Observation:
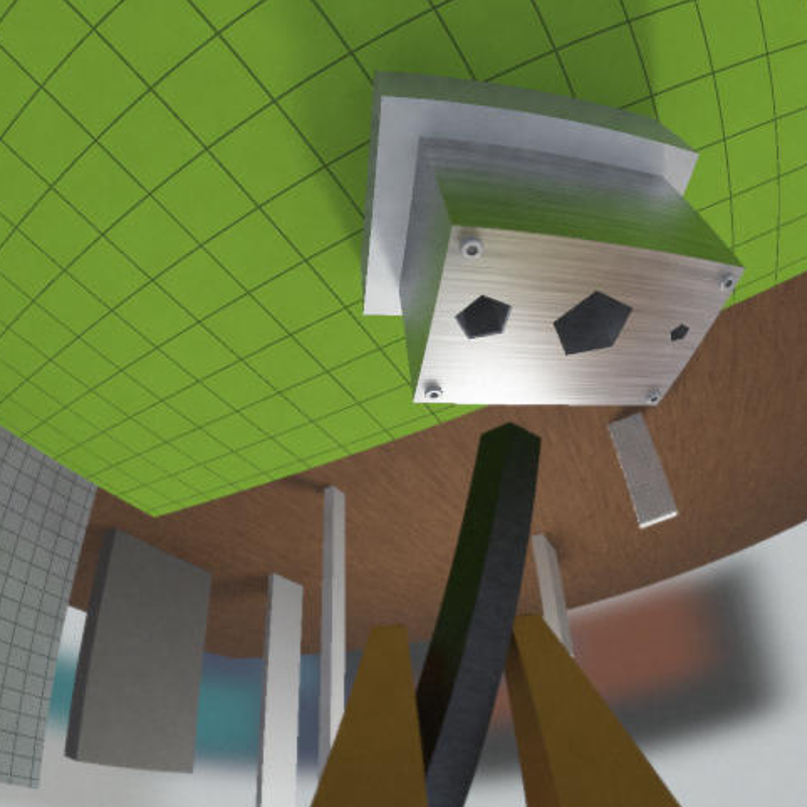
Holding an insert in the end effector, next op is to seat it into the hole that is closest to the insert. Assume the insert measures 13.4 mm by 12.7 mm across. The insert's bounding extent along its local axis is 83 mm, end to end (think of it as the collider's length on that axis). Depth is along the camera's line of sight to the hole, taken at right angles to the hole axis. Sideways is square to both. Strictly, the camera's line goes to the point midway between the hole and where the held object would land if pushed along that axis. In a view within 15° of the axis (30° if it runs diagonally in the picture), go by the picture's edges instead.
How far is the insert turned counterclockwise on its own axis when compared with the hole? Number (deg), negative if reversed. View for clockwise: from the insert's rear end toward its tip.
+2
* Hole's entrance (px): [484, 318]
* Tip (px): [511, 439]
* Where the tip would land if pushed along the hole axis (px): [479, 319]
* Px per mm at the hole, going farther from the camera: 2.7

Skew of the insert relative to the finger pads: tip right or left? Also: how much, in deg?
Right, 20°
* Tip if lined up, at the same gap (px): [517, 438]
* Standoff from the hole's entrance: 39 mm

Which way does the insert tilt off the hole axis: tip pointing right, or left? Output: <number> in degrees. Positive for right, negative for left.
+17
